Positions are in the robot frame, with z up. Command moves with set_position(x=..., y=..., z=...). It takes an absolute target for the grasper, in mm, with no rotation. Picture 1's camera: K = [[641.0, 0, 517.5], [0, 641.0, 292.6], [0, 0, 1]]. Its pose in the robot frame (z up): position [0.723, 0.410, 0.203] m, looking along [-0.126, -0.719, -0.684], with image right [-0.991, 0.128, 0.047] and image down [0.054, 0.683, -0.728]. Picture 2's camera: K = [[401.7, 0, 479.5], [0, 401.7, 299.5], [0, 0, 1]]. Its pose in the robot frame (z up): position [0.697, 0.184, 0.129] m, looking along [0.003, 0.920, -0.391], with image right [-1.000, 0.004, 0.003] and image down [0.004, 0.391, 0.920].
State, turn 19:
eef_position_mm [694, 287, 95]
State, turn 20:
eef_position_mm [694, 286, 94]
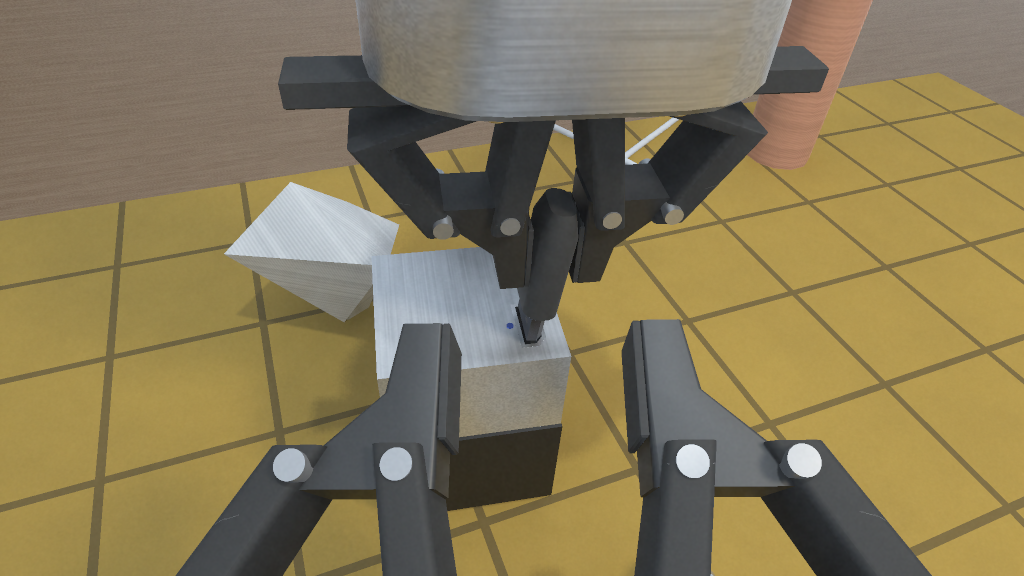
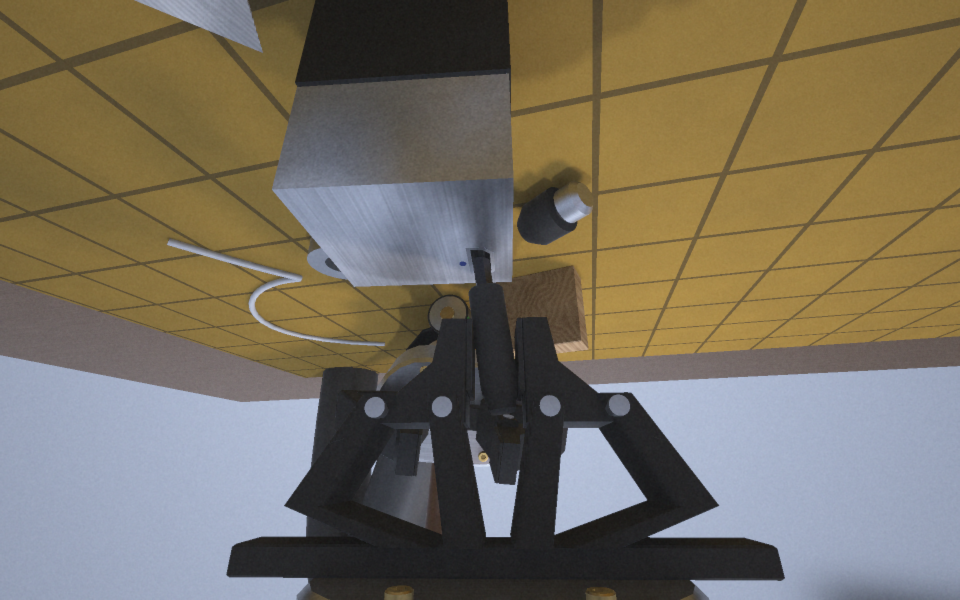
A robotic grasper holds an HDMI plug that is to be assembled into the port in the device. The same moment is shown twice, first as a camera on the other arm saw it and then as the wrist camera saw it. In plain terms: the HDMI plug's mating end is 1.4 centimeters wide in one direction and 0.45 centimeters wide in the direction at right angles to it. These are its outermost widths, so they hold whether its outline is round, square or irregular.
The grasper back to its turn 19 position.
set_position(x=694, y=287, z=95)

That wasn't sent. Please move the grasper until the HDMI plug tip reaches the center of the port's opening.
set_position(x=694, y=285, z=93)

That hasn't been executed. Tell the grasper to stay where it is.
set_position(x=694, y=286, z=94)
